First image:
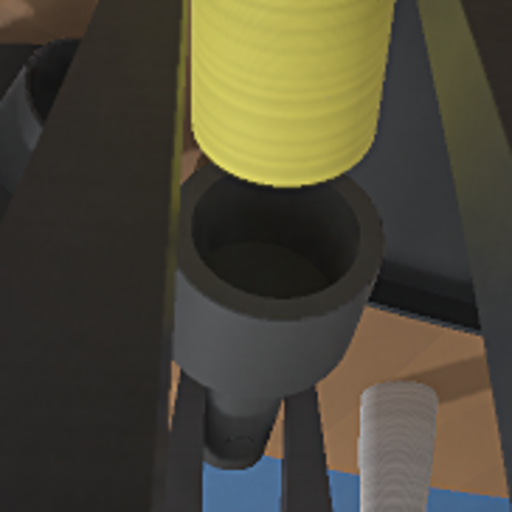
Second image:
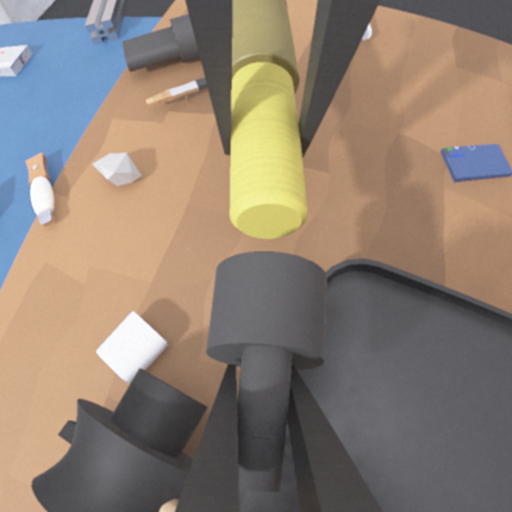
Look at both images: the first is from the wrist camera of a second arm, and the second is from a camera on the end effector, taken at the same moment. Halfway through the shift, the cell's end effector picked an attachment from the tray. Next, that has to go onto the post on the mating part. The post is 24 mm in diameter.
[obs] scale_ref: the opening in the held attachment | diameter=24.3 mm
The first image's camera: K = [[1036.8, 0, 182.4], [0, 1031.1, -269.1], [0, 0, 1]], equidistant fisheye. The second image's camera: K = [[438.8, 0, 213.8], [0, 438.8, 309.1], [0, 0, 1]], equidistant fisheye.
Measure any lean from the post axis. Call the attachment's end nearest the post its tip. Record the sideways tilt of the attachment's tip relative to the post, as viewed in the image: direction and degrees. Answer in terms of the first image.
Right, 5°

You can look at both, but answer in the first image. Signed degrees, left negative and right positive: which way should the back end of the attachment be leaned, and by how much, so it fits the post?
+5°

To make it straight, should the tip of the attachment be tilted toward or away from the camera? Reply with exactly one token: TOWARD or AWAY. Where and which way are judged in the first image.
AWAY

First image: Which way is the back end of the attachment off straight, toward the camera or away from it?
Away from the camera, by 2°.

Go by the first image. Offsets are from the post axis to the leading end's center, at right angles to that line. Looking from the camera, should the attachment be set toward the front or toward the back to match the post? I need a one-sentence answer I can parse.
It should be set toward the back.

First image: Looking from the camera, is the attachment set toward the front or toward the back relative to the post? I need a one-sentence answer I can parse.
It is set toward the front.

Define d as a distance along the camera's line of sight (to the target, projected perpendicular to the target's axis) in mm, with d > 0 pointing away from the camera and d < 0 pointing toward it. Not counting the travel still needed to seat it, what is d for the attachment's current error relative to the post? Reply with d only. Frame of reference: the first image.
-1.8
